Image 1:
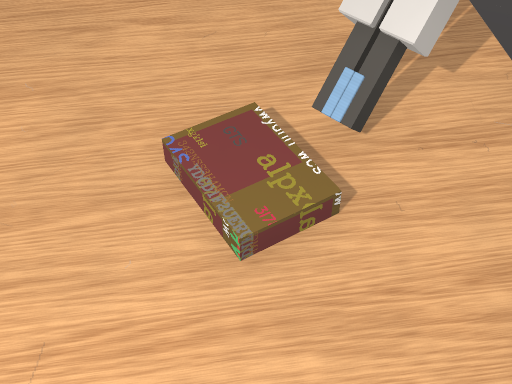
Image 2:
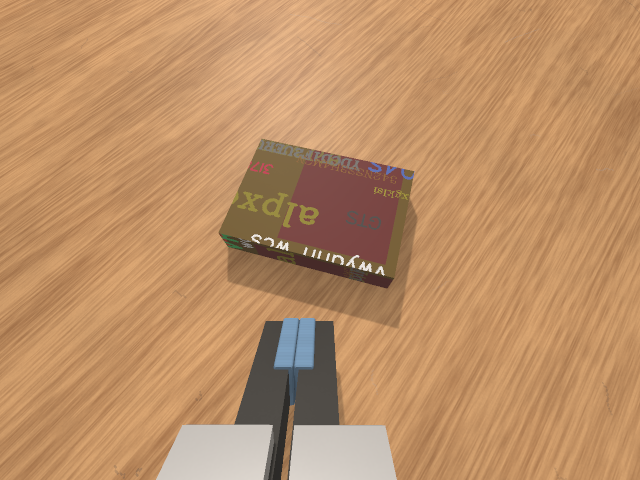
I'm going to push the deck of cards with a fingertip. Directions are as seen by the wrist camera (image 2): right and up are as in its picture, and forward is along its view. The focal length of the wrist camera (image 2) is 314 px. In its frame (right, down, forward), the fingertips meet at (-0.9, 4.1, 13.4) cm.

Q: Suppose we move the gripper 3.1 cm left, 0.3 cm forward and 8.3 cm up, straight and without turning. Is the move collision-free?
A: Yes.

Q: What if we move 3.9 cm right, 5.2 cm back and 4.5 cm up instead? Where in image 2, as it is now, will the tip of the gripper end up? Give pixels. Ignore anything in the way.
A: (435, 221)

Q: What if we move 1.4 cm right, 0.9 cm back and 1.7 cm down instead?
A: (333, 384)
